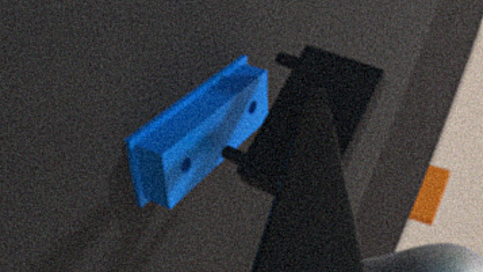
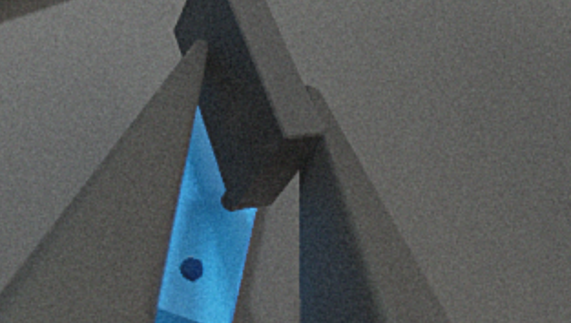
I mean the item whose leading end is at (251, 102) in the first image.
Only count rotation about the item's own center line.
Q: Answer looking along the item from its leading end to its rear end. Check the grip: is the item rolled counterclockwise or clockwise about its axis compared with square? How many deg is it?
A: 32 degrees clockwise
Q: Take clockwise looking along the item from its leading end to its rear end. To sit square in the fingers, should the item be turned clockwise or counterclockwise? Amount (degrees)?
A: 32 degrees counterclockwise
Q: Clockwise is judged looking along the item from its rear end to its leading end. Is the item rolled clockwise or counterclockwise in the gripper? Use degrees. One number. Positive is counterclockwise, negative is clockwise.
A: 32
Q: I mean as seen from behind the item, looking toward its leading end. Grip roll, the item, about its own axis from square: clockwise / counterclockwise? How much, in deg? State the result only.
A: 32 degrees counterclockwise
